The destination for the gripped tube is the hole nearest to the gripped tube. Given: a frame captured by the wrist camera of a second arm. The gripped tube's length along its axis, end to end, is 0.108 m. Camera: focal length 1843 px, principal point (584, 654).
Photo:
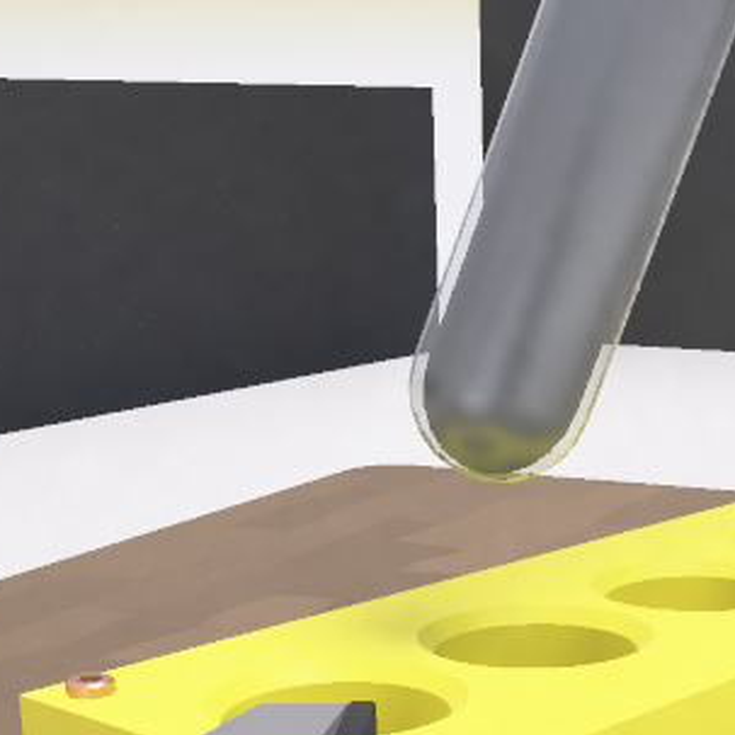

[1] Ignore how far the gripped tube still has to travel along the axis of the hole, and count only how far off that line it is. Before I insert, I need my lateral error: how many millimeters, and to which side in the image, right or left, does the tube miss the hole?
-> 7 mm, left

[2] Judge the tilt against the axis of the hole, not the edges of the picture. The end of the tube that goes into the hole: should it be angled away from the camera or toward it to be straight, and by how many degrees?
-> Away from the camera, 5°

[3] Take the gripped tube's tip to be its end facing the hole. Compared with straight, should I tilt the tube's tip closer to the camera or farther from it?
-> Farther from the camera.

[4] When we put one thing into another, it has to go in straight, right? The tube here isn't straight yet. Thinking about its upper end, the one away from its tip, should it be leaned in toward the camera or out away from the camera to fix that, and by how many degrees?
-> In toward the camera, 5 degrees.

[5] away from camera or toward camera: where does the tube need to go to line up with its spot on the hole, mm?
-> away from camera, 6 mm

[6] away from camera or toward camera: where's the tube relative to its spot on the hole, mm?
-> toward camera, 6 mm

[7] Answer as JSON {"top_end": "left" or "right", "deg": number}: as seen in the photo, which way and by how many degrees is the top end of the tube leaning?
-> {"top_end": "right", "deg": 21}

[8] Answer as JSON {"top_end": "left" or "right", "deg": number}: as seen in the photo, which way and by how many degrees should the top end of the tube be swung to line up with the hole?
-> {"top_end": "left", "deg": 21}
